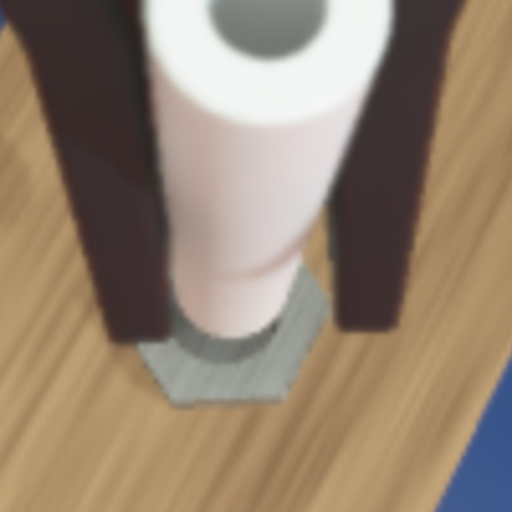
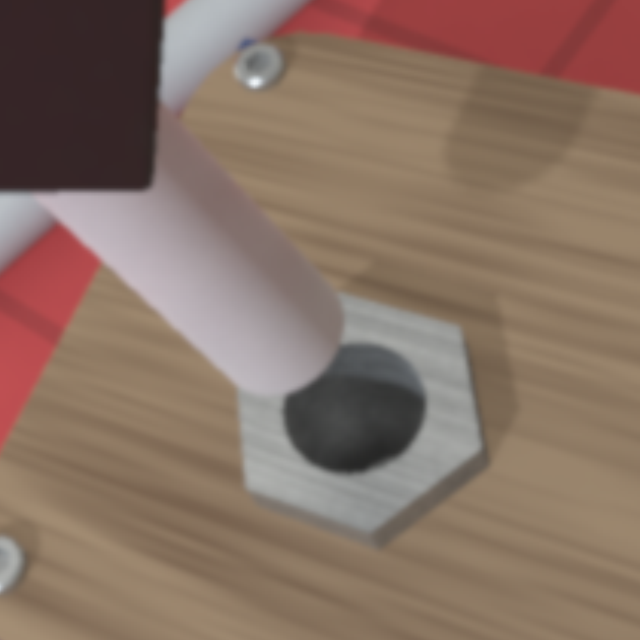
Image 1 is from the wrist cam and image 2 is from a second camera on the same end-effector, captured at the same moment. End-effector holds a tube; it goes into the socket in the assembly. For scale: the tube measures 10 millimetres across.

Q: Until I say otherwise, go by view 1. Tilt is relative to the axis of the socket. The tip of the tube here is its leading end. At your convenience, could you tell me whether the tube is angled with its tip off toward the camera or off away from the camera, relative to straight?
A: Away

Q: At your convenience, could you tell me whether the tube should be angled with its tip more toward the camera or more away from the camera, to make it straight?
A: Toward

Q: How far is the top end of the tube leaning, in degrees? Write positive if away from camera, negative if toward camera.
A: -9.8°

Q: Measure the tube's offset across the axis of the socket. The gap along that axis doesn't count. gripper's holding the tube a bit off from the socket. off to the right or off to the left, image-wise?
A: to the right

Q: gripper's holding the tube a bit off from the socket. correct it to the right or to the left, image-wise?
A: to the left

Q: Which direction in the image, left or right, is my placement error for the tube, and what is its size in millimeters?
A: Right, 1.0 mm

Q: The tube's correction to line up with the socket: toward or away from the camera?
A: Away

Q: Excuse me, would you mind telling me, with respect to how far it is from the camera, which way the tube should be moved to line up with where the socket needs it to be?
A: Farther from the camera

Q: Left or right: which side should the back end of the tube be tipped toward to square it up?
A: Left
